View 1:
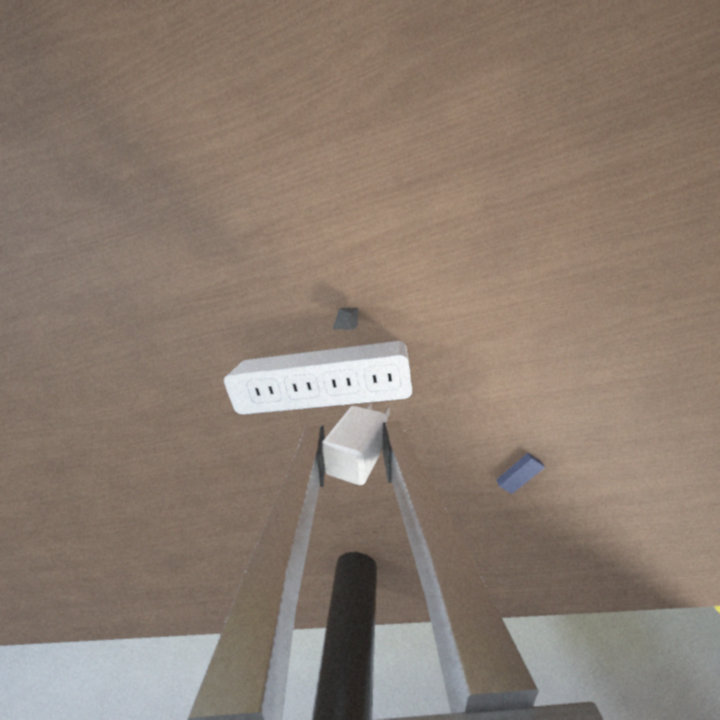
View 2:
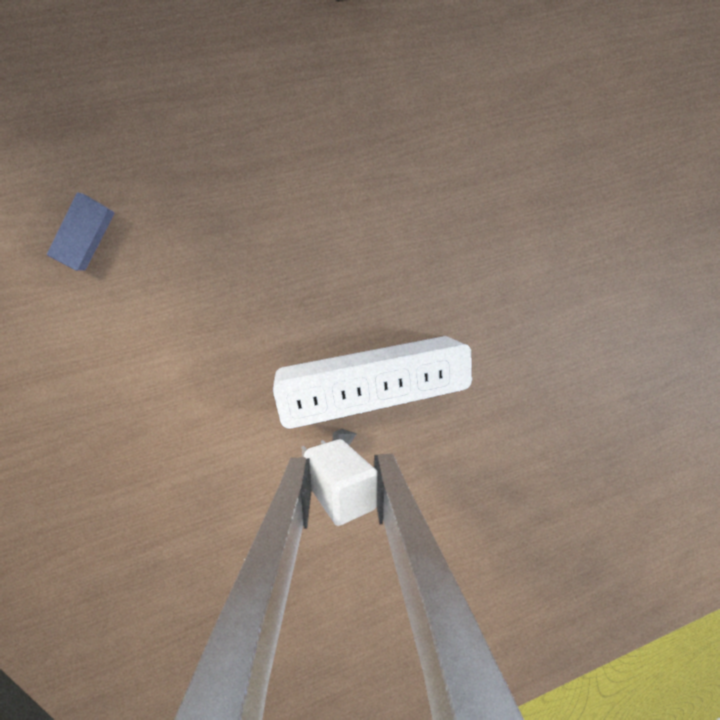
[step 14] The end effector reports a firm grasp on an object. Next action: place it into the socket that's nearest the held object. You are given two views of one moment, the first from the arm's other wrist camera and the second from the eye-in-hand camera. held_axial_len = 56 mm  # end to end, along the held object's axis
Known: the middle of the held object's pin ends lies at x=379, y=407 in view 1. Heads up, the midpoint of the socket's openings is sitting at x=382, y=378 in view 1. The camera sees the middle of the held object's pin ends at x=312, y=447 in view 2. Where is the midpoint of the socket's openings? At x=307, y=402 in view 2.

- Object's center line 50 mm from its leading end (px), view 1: x=346, y=458
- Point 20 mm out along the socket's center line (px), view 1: x=381, y=390
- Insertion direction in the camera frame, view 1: [0.09, -0.40, 0.91]
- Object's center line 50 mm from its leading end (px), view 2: x=352, y=492
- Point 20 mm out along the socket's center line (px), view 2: x=308, y=414
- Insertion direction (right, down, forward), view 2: [-0.21, -0.28, 0.94]
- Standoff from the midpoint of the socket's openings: 55 mm
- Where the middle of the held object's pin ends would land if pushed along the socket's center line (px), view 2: x=308, y=409
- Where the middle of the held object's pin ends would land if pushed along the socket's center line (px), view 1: x=381, y=372
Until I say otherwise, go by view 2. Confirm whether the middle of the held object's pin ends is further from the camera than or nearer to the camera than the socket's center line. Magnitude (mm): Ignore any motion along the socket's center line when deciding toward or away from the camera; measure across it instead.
Further, 6 mm
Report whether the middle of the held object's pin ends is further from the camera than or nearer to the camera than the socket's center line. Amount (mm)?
Further, 6 mm
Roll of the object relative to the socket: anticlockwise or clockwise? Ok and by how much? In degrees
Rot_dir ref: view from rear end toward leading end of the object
Clockwise, 8 degrees
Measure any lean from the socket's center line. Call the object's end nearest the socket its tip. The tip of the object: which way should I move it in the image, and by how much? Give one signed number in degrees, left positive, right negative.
-19°
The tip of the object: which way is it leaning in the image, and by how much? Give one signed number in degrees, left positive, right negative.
19°
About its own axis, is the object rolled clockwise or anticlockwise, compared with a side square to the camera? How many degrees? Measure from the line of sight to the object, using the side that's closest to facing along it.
Clockwise, 32 degrees
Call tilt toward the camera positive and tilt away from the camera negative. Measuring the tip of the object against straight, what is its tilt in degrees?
-2°
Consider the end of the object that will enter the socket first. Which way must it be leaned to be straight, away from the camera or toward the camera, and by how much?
Toward the camera, 2°
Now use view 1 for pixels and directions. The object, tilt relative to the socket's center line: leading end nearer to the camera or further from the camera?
Nearer
